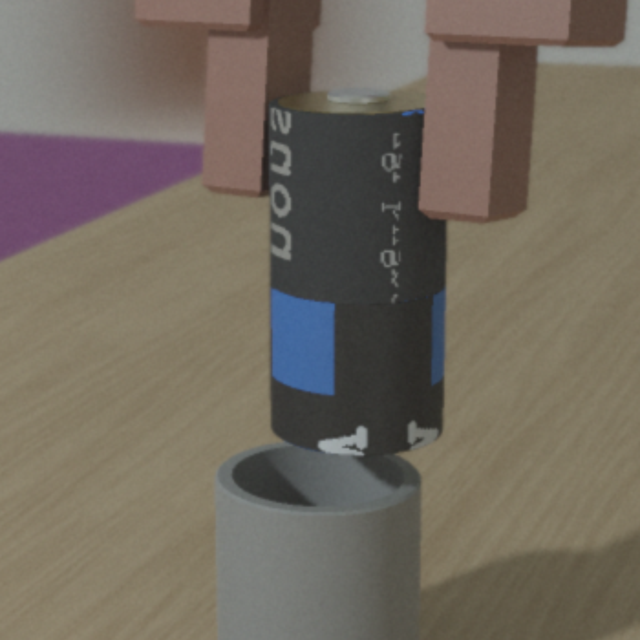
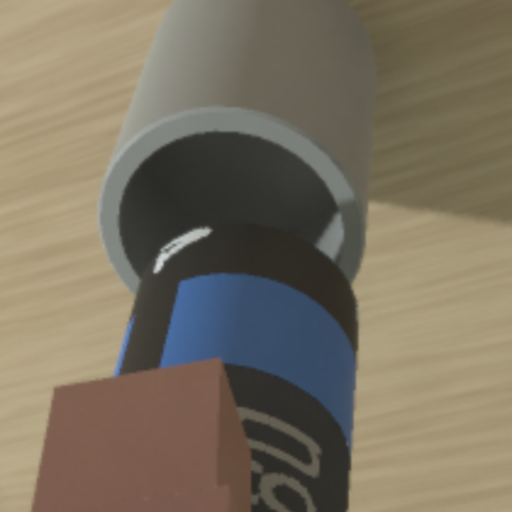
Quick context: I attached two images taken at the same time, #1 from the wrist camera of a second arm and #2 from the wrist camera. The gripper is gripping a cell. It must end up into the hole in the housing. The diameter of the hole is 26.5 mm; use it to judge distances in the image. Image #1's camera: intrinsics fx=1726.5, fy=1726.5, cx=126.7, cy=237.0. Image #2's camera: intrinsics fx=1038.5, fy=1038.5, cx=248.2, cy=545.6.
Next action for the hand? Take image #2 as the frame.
Move the cell 3.7 mm to the left and 4.7 mm nearer to the camera. Then push it straight in.
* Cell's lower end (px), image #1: (356,428)
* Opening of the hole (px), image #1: (317,474)
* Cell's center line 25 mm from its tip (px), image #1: (357,267)
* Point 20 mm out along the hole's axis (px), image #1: (317,349)
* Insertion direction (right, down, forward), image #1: [0.03, 0.97, 0.23]
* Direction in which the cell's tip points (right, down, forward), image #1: [0.02, 0.98, 0.22]
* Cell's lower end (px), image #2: (247,318)
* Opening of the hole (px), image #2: (230,237)
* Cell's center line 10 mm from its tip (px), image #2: (237,376)
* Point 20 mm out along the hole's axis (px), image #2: (206,349)
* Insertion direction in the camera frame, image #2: [0.11, -0.77, 0.62]
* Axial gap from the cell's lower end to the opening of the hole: 8.0 mm
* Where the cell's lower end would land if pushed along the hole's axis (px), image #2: (254,276)
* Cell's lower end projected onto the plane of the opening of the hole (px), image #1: (356,478)
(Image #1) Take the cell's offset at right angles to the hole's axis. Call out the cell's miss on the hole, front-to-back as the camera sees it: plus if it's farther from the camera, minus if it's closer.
-1.3 mm
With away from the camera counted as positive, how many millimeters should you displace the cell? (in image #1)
1.3 mm
